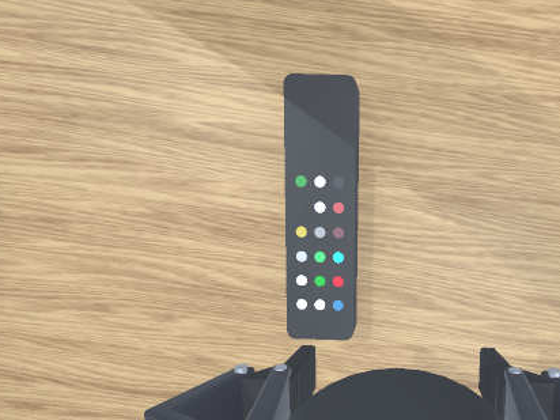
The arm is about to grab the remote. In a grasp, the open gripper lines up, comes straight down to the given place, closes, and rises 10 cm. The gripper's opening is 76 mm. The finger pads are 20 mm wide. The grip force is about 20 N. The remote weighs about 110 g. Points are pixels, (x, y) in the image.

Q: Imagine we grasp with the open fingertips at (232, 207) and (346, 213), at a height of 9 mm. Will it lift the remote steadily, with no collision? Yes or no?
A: No
